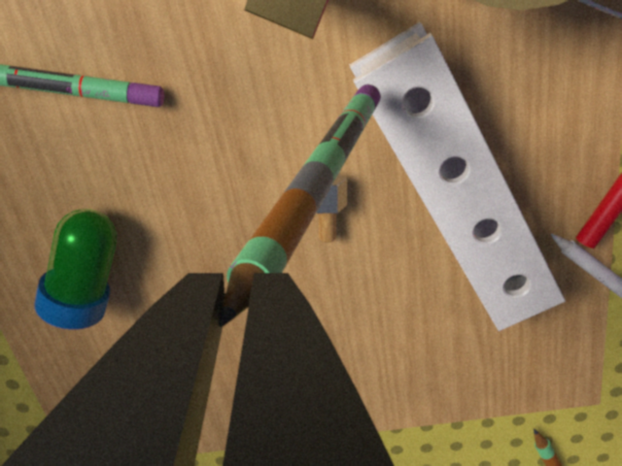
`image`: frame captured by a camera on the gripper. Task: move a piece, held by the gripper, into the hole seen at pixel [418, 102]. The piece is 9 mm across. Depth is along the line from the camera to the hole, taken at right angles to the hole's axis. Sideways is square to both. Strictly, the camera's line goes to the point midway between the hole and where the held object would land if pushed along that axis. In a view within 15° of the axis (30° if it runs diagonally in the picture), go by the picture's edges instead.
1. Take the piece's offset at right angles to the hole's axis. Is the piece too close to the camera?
Yes.
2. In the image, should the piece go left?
No
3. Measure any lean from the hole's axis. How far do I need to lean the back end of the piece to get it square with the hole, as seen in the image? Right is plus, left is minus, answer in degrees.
13°
